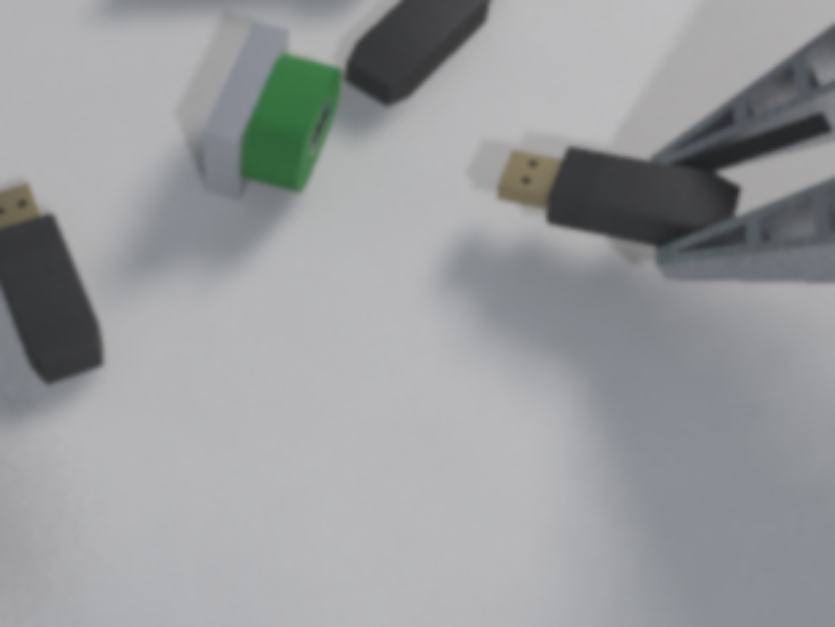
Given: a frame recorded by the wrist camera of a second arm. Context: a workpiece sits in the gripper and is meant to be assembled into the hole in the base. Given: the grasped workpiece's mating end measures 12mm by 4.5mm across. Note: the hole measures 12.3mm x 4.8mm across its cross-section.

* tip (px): (504, 174)
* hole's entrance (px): (320, 126)
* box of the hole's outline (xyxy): [311, 99, 328, 153]
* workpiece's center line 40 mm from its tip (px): (683, 209)
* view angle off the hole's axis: 80°
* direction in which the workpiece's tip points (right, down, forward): [-0.91, -0.25, 0.32]
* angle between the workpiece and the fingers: 32°
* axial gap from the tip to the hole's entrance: 43.6 mm
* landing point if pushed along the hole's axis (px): (320, 126)
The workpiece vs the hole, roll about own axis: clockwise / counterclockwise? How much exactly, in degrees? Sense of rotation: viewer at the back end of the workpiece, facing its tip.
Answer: clockwise, 4°
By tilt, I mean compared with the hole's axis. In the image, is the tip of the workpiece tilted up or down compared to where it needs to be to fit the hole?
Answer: down
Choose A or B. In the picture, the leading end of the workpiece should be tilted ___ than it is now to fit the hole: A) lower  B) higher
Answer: B
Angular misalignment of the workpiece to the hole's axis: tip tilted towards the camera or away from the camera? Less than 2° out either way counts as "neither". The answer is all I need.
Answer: away
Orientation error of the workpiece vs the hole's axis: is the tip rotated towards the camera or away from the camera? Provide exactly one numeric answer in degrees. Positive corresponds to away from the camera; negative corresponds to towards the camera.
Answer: +8
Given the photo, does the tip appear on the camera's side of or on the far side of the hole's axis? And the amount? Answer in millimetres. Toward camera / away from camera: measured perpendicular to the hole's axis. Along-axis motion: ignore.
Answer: Can't tell exactly from this view: probably between 7.0 mm to the camera's side and 8.0 mm to the far side. A closer look or another angle would help.
